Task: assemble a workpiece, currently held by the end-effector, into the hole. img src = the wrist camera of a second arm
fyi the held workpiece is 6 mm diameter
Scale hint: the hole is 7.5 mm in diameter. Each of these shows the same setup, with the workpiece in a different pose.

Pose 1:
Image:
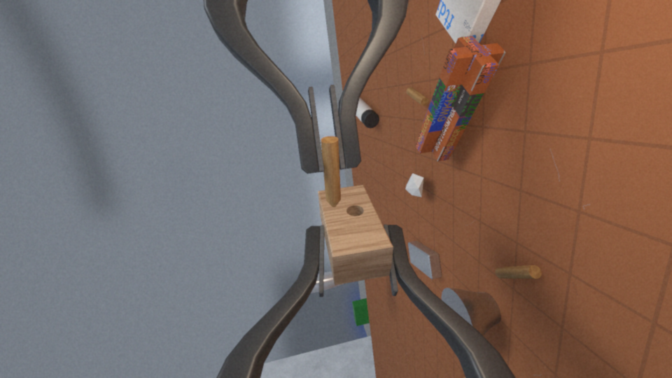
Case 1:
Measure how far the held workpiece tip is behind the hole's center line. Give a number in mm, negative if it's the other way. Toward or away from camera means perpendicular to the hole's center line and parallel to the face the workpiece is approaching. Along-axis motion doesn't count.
-5.4

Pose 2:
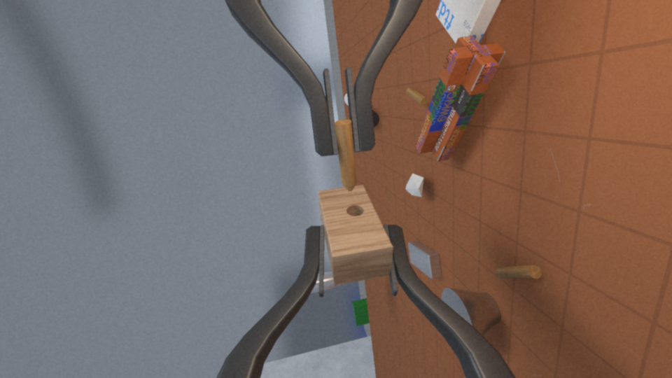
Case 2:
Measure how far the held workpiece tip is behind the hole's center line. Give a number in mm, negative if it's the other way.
-0.4

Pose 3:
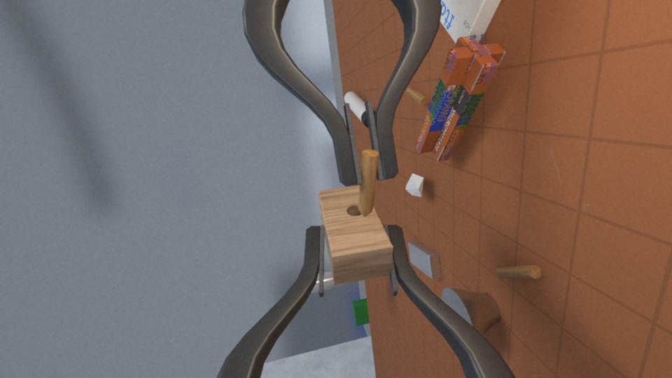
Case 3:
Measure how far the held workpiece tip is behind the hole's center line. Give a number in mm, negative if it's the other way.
-3.6

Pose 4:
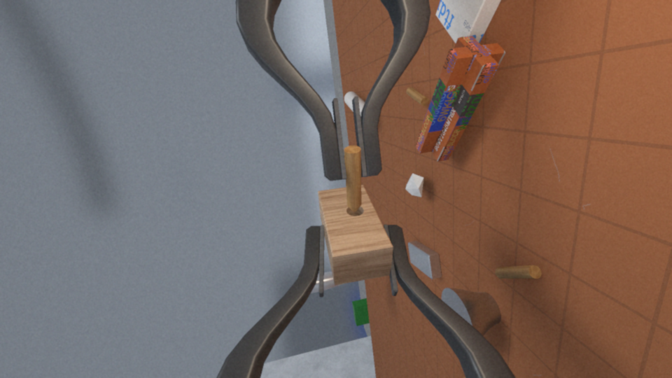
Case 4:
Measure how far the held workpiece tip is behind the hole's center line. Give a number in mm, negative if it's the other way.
-2.2
